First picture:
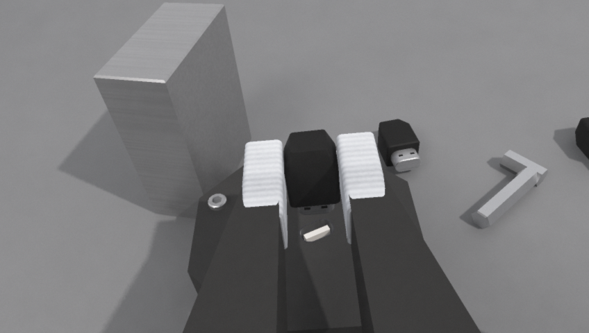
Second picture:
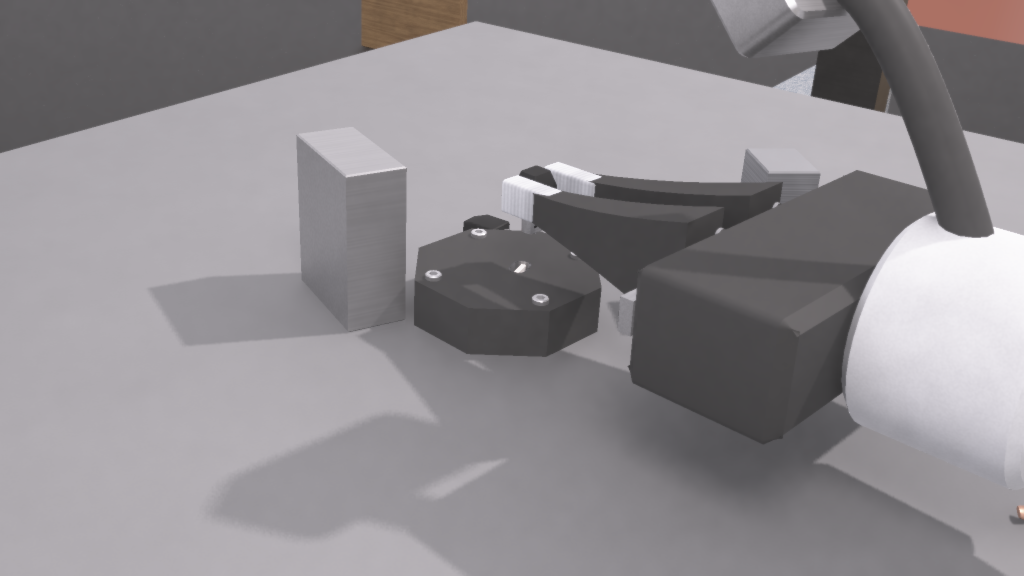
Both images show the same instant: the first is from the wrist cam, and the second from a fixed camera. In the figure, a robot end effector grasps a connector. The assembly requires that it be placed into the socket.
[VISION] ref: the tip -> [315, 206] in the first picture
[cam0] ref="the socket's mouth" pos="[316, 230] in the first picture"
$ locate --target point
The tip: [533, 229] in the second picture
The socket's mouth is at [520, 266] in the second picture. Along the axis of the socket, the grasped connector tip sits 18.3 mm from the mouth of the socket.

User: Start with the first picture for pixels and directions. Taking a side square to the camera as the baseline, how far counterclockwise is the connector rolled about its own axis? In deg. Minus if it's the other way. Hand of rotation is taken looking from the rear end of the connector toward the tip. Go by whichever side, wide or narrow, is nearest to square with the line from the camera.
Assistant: -1.4
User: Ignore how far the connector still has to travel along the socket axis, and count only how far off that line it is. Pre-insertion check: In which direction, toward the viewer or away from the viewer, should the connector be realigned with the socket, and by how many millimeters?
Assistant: Away from the viewer, 5.5 mm
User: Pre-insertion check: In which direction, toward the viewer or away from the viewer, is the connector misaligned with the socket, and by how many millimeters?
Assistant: Toward the viewer, 5.5 mm
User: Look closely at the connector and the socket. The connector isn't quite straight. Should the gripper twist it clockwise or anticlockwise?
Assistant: anticlockwise
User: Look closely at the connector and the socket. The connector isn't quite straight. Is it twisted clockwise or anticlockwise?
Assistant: clockwise
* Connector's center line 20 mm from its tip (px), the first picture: [309, 155]
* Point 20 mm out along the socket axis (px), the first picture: [313, 188]
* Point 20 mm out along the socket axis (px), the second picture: [522, 221]
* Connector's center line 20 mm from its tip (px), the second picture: [535, 182]
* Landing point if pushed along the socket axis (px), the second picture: [530, 271]
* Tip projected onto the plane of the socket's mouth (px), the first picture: [319, 244]
